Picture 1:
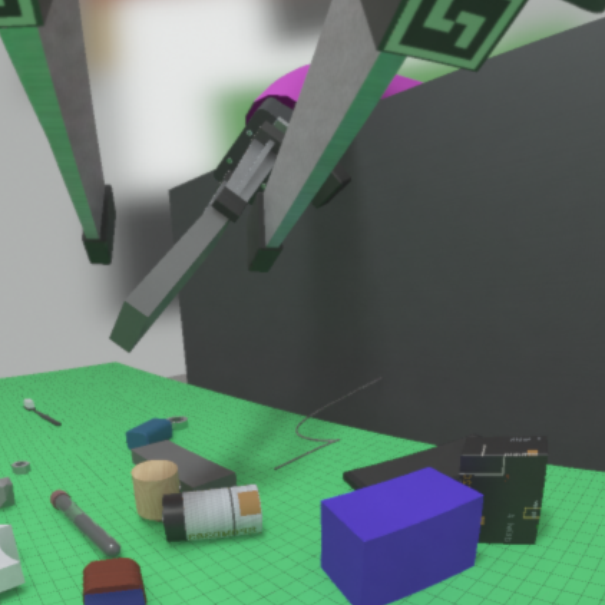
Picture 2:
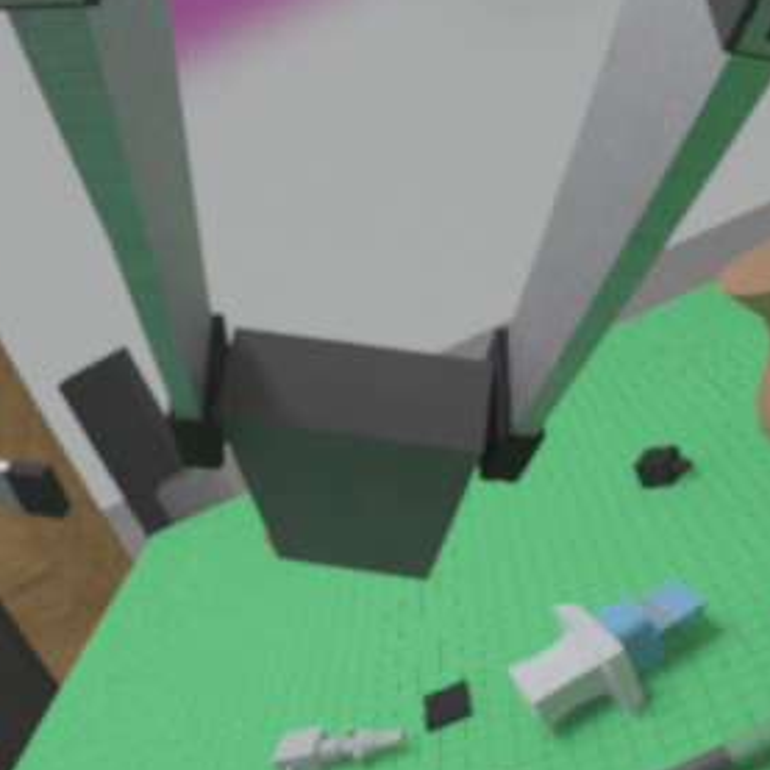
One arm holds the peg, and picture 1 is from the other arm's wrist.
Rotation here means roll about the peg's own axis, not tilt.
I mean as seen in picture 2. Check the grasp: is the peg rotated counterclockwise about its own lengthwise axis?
No
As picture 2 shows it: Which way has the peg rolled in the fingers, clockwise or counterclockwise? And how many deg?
Clockwise, 6.7 deg
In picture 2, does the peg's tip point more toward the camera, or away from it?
Away
